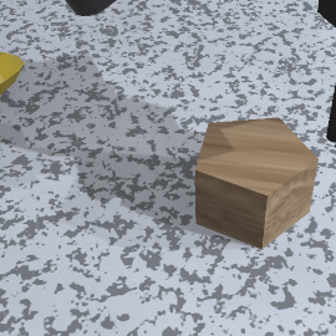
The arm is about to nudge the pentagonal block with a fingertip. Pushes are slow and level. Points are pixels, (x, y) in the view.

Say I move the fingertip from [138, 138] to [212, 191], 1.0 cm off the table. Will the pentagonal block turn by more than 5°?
Yes

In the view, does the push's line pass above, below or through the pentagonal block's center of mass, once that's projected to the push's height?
Below it

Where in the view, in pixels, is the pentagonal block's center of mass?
[251, 179]

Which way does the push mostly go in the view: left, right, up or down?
right
